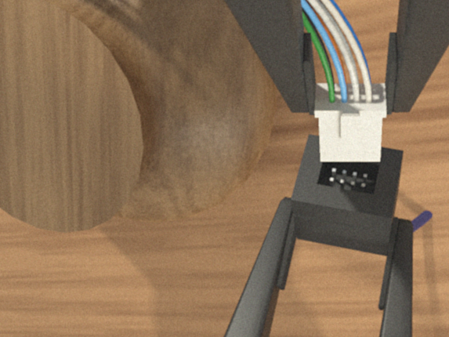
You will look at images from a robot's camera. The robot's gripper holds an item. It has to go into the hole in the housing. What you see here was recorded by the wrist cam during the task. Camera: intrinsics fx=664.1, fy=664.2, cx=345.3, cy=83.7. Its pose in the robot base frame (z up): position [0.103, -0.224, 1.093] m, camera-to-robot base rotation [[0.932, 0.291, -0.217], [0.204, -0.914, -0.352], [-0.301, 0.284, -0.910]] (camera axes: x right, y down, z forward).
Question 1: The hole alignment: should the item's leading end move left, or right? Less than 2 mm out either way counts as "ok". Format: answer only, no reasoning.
ok
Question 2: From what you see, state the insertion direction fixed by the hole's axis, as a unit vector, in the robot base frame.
[0.00, -0.82, -0.57]
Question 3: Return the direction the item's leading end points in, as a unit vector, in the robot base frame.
[0.07, -0.91, -0.42]
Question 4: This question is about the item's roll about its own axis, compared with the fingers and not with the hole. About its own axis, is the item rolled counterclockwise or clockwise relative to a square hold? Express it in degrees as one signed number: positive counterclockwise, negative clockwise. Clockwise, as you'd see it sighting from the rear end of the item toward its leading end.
0
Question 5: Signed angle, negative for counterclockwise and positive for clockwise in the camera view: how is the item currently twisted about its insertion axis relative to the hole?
-12°
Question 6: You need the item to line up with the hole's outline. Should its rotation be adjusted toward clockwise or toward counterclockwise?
It should be adjusted toward clockwise.
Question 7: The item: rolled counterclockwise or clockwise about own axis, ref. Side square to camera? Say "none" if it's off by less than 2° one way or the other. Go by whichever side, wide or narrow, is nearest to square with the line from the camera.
none
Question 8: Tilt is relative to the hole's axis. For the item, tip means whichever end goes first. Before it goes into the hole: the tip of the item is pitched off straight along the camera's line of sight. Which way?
Toward the lens
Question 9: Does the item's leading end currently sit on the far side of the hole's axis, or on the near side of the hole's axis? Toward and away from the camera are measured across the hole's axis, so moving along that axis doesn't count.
Far side
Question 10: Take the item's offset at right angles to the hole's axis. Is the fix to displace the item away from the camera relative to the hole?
No
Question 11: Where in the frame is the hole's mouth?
[348, 174]
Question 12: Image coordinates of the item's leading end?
[350, 149]
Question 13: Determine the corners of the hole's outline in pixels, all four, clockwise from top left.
[324, 155], [379, 164], [373, 194], [316, 184]
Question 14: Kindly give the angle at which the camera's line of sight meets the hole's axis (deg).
28°
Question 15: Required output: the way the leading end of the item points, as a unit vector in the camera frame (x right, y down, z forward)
[0.00, 0.73, 0.69]
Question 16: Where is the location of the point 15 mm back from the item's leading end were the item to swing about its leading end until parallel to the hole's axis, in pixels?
[350, 112]
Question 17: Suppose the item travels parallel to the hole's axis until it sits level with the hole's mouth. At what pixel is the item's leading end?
[350, 167]
